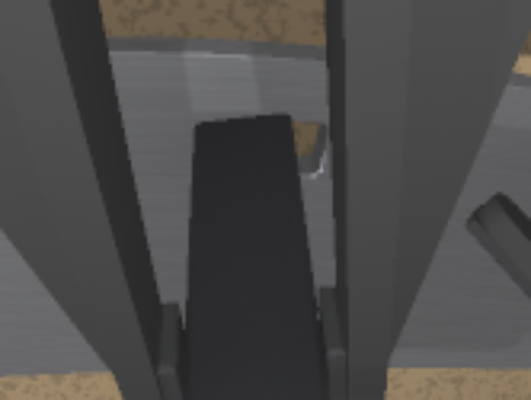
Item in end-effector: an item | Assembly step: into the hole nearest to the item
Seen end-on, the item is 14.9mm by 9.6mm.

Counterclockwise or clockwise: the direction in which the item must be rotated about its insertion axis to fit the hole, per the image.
clockwise

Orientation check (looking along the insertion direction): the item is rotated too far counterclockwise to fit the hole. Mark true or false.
True

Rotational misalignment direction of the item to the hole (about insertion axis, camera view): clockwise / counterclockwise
counterclockwise

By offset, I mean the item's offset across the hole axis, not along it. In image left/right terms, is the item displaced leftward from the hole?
Yes

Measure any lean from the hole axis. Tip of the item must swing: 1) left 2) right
1

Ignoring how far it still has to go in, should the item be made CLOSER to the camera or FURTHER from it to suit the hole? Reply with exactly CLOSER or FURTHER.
FURTHER

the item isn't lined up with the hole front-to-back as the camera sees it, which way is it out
forward, toward the camera

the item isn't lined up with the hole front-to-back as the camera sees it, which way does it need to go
back, away from the camera
